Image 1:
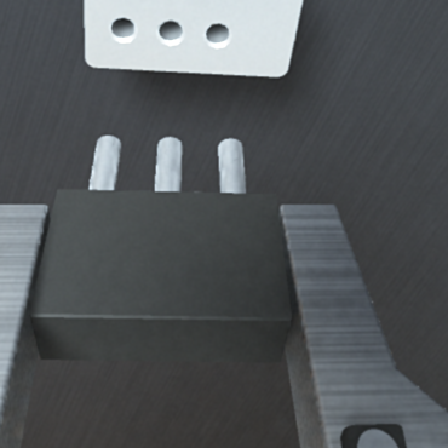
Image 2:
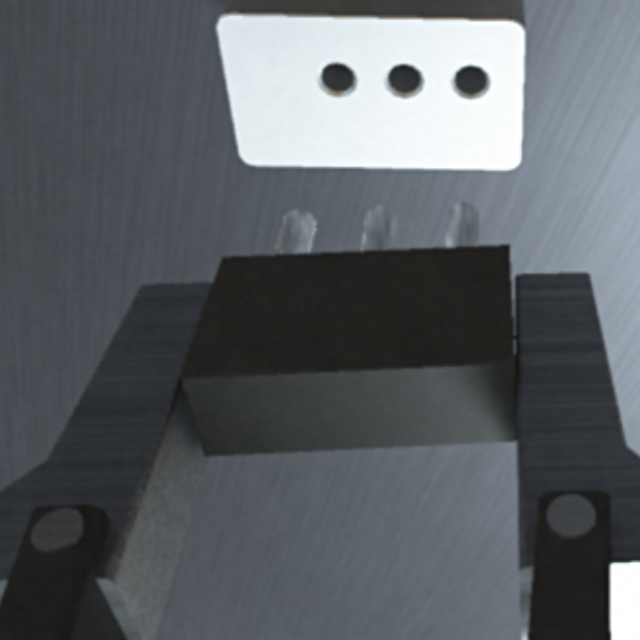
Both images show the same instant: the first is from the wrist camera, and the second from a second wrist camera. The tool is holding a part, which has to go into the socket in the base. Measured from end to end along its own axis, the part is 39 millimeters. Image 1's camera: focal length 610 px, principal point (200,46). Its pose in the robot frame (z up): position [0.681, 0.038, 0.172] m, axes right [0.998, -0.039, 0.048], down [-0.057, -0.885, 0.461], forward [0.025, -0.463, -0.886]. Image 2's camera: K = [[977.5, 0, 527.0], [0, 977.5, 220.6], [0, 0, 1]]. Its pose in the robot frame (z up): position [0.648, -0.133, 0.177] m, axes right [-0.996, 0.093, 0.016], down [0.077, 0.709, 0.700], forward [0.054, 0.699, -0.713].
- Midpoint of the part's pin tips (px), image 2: (381,219)
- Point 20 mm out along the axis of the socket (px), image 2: (394,142)
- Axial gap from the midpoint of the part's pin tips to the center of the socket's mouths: 40.9 mm
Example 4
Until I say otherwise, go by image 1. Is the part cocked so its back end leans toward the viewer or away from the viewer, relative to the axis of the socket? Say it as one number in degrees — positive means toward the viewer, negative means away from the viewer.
-4
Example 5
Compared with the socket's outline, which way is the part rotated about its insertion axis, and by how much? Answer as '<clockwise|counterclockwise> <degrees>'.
counterclockwise 3
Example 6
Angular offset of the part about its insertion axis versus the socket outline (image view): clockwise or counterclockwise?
counterclockwise
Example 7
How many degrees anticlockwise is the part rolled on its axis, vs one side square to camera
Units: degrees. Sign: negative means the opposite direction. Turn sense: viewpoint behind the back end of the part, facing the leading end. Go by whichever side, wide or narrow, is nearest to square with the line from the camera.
1
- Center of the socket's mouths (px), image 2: (404,80)
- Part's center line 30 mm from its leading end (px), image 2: (362,358)
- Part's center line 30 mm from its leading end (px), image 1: (163,284)
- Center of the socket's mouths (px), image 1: (170,32)
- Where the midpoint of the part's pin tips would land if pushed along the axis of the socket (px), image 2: (404,79)
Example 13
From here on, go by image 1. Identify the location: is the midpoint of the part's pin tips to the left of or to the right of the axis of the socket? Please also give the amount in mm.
0.0 mm
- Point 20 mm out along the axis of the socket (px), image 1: (170,80)
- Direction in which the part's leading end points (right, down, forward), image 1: [-0.01, -0.61, 0.79]
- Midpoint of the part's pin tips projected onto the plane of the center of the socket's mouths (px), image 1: (170,33)
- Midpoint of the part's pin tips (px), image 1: (169,145)
